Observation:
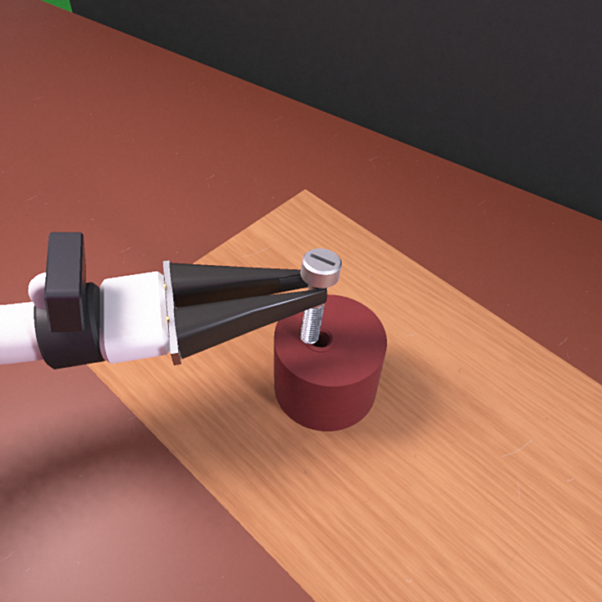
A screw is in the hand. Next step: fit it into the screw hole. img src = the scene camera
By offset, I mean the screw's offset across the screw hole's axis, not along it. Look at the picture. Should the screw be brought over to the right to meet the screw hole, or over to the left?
right
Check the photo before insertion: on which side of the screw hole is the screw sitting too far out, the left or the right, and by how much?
The left, 9.5 mm
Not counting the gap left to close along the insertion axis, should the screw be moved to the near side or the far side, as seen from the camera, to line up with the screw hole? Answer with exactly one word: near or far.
far
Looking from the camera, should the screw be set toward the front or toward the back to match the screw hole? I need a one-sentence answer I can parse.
It should be set toward the back.
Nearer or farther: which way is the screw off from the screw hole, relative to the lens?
Nearer
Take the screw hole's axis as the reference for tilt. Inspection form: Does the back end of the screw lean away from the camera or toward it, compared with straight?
The back end leans 7° away from the camera.
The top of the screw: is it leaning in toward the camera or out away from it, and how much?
Out away from the camera, 7 degrees
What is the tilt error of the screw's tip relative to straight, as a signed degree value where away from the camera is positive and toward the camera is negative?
-7°
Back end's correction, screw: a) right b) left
b
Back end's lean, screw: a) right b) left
a
